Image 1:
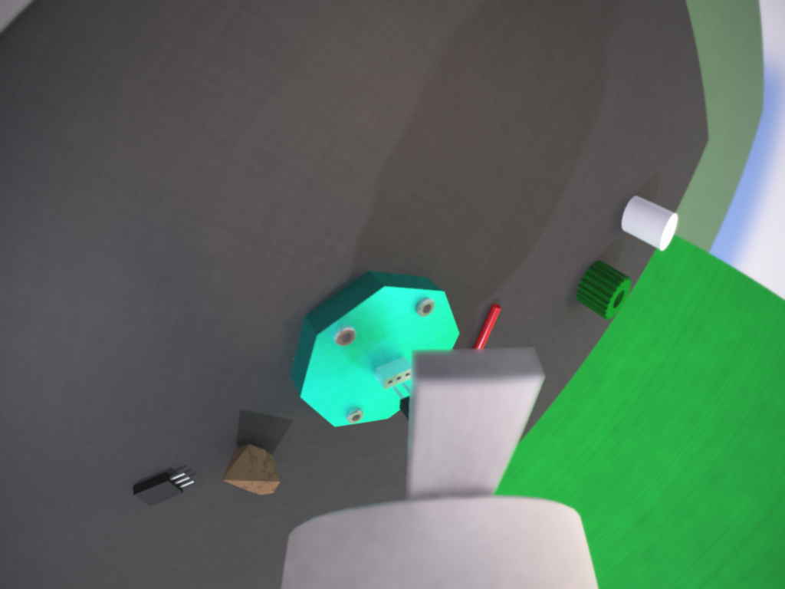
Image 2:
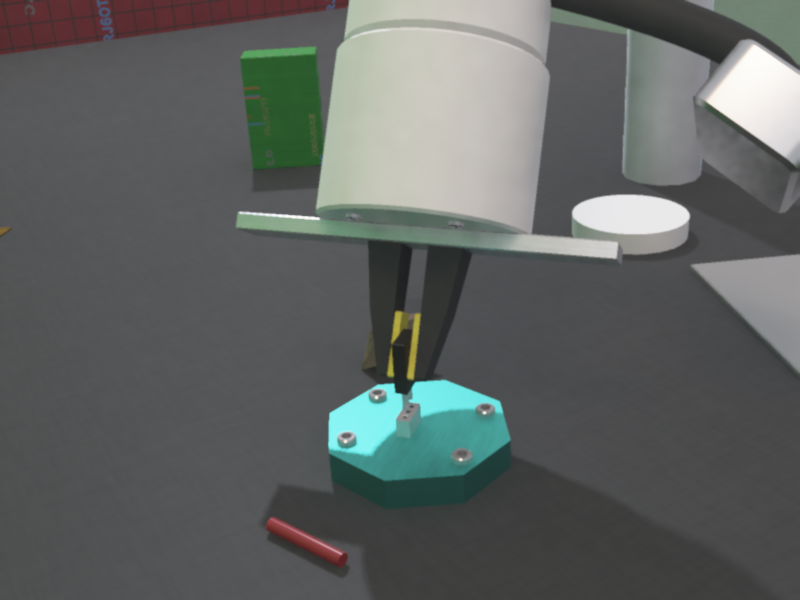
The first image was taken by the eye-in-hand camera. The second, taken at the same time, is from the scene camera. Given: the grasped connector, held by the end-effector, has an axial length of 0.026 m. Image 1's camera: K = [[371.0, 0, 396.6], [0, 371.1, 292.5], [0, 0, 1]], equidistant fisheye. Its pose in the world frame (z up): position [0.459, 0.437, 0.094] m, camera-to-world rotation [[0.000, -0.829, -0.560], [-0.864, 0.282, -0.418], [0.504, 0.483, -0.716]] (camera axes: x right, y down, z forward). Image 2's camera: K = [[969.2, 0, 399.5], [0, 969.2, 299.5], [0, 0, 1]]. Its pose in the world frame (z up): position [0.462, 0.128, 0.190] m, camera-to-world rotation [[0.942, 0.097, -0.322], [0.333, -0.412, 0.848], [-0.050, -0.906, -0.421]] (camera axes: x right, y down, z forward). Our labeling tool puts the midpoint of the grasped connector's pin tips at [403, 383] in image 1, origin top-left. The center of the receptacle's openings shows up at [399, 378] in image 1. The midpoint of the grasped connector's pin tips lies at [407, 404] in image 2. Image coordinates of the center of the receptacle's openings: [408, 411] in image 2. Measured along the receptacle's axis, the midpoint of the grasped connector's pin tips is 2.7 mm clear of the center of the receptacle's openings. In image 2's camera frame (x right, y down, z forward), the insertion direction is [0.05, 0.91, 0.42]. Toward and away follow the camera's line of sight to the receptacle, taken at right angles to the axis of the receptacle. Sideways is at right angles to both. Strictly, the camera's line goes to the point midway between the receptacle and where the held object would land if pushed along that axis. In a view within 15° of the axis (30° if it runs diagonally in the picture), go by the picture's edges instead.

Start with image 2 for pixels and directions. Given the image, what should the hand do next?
It's lined up and straight, so slide it straight in.
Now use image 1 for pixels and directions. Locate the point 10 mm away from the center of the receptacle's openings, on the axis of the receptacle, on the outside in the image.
[414, 397]
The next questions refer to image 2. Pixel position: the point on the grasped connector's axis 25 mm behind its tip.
[403, 338]
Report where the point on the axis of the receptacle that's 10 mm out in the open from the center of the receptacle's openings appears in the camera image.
[406, 385]
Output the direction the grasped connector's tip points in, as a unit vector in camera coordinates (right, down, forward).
[0.05, 0.91, 0.42]
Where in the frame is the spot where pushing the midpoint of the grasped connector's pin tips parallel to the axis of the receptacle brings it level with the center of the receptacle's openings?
[408, 411]
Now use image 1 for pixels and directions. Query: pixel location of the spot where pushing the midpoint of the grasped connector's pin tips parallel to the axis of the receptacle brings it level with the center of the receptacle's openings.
[399, 378]
